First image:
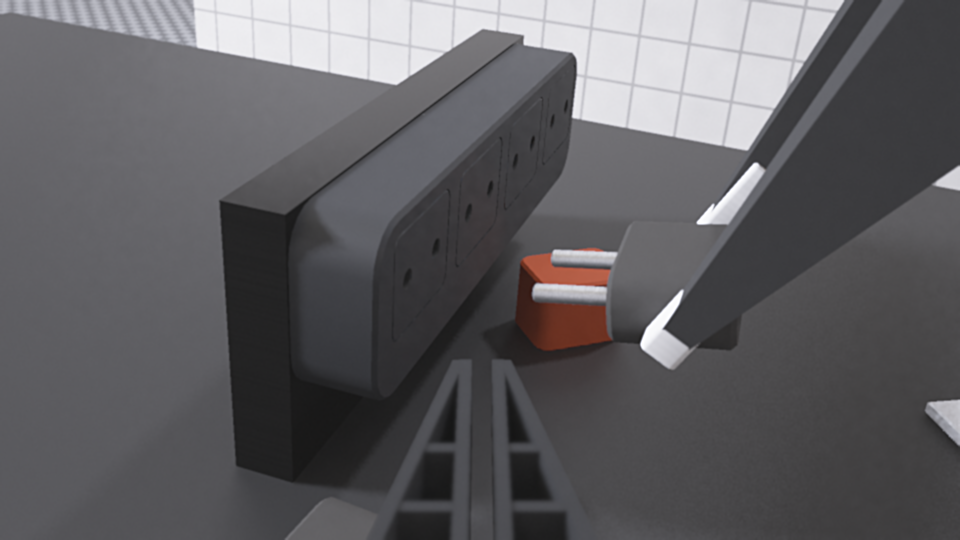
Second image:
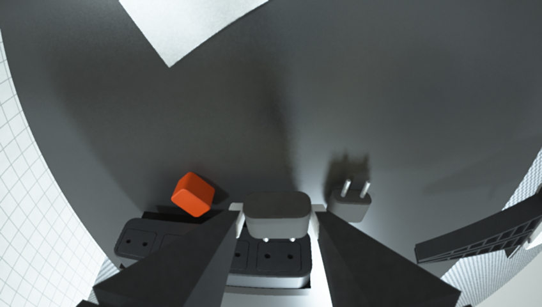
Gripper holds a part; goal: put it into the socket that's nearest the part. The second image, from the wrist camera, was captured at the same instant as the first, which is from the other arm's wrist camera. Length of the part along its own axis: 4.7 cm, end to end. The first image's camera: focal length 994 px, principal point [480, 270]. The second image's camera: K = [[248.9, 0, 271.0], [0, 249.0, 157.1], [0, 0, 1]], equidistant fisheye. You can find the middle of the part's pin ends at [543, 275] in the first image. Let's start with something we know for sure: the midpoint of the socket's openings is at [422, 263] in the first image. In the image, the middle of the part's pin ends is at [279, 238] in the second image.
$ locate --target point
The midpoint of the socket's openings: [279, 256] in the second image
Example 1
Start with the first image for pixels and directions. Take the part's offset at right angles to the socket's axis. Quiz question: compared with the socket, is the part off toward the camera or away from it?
Toward it

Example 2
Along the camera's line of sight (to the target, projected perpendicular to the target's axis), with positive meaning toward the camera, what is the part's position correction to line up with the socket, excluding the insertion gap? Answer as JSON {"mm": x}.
{"mm": -1.4}

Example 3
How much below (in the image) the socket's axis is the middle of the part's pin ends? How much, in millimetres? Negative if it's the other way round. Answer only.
-3.7

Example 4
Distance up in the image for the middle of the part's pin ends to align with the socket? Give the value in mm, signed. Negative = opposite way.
-3.7

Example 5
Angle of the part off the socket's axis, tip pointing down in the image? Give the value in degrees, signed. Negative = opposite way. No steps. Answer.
9

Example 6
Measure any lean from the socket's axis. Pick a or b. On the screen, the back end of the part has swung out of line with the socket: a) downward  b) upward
b
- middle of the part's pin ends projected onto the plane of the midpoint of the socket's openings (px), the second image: [278, 260]
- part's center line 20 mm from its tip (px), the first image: [625, 279]

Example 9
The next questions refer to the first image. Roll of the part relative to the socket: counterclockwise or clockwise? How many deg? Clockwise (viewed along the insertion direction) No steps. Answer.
1 deg counterclockwise
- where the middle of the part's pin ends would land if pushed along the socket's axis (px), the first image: [423, 248]
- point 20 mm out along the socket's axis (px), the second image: [279, 243]
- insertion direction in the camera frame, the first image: [-0.94, -0.21, 0.27]
